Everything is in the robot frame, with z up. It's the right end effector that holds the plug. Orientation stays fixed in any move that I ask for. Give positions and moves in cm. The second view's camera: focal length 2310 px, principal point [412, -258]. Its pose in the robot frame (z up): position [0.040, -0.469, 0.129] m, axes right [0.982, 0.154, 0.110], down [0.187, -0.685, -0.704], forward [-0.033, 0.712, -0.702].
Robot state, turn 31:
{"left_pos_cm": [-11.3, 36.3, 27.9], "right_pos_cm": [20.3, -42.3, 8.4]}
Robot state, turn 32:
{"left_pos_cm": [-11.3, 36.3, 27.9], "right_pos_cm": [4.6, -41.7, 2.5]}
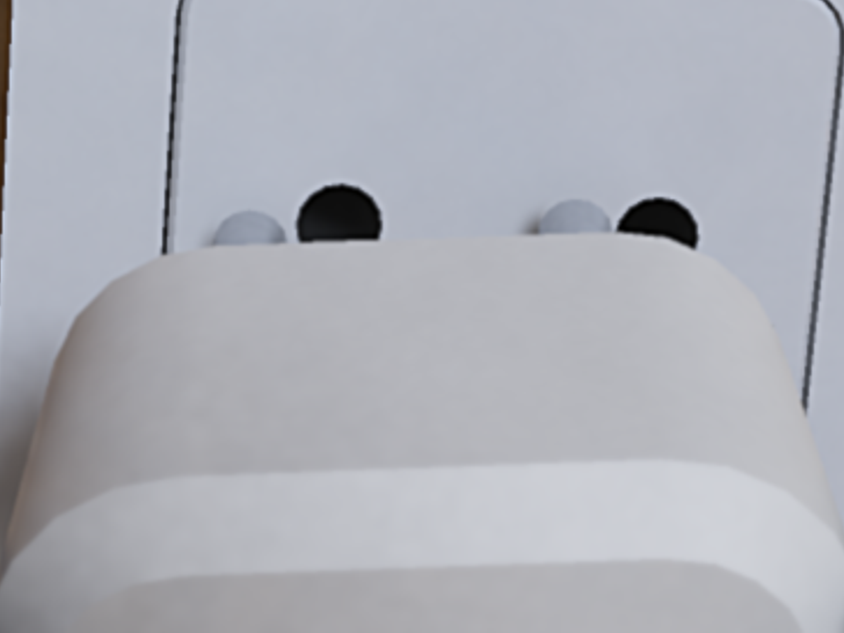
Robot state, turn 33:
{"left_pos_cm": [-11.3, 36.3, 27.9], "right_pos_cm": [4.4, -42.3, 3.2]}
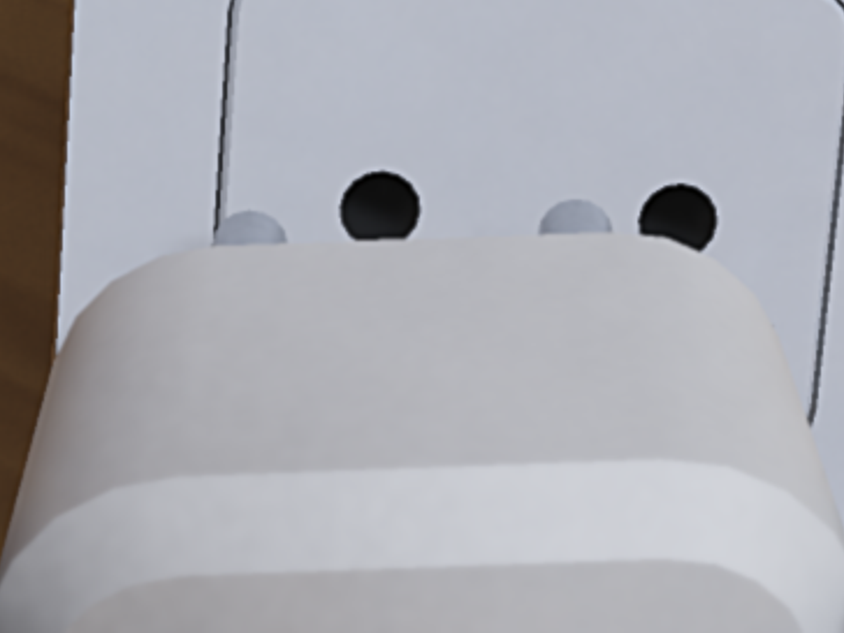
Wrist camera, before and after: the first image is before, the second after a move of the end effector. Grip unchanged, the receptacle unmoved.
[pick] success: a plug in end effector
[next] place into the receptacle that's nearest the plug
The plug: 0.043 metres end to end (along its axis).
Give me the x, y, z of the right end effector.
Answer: [4.4, -42.3, 3.2]
